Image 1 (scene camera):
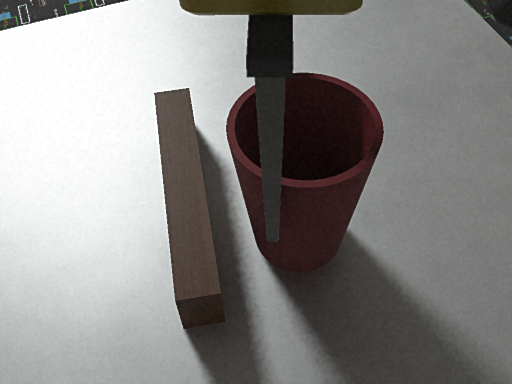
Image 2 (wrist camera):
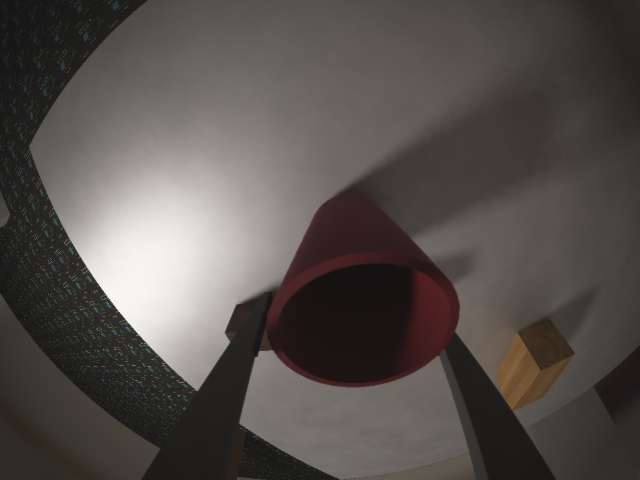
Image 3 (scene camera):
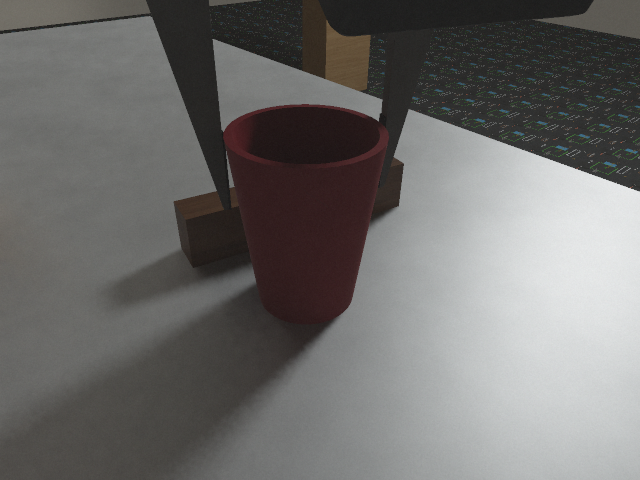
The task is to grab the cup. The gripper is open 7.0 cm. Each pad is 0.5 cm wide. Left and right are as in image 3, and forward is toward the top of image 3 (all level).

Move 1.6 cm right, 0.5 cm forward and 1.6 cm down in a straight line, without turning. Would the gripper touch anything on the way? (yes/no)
yes
